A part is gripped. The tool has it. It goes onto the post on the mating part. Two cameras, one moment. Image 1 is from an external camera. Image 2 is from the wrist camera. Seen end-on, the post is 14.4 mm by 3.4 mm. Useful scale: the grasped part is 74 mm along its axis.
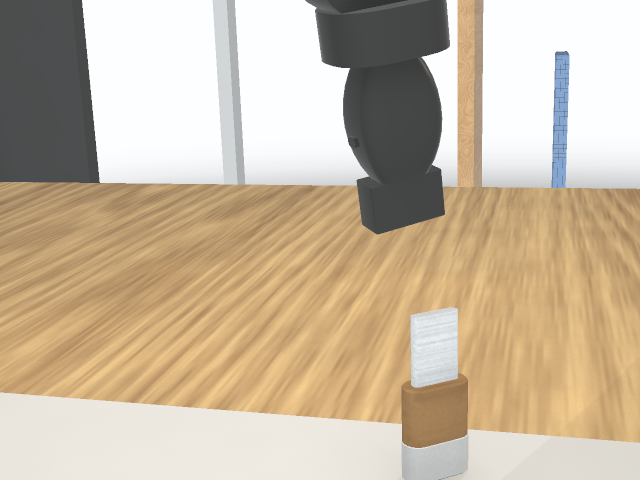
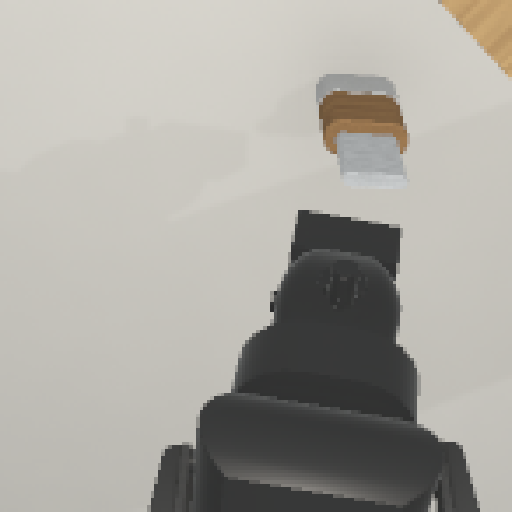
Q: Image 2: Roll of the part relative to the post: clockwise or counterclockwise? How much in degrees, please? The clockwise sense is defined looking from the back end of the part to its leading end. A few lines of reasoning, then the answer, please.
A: Across its leading end, its midline runs from (295, 228) to (397, 246)
Matched to the post, that would run from (295, 229) to (397, 244)
So it's rolled about 2° clockwise
So: clockwise, 2°
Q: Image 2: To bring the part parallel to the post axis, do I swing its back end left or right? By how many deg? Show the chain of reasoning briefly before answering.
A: Leading end at (346, 237)
50 mm back along its center line: (322, 411)
If it were straight, that would be at (372, 395)
The difference has a component of 52.3 px left
At about 6.22 px/mm, that's 52.3 / 6.22 = 8.4 mm
Its back end leans asin(8.4 / 50) = 10° that way, so its leading end points right
So: right, 10°
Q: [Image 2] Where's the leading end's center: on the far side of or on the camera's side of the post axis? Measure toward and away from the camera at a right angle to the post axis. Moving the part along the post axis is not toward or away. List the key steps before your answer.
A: Image 2: leading end at (346, 237), post at (375, 181)
Image 1: leading end at (403, 220), post at (434, 312)
Let g be the gap along the axis, d the offset away from image 2's camera, and s the offset to the right in image 2
s ≈ -7.9 mm
In image 2 it looks 9.1 mm out along the axis: 0.47 g + 0.88 d + 0.03 s = 9.1
In image 1 it looks 24.0 mm out along the axis: 0.95 g - 0.21 d + 0.24 s = 24.0
Solving: g = 26.5 mm, d = -3.5 mm
So: camera's side
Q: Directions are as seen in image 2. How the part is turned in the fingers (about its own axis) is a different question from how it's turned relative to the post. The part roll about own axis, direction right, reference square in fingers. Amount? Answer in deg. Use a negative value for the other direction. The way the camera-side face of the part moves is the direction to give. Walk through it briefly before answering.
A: Across its leading end, its midline runs from (295, 228) to (397, 246)
Square in the fingers, that would run from (295, 234) to (398, 239)
So it's rolled about 8° right
So: +8
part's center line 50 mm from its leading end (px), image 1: (382, 26)
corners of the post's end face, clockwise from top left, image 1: (408, 315), (453, 306), (460, 310), (414, 319)
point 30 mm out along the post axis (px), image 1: (433, 204)
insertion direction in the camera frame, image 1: [0.04, 0.97, 0.24]
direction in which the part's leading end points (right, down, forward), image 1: [0.14, 0.92, 0.38]
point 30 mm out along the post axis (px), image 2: (391, 253)
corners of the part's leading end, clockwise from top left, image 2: (298, 208), (402, 226), (393, 265), (292, 247)
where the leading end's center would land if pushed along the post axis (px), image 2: (336, 174)
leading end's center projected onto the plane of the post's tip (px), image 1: (404, 317)
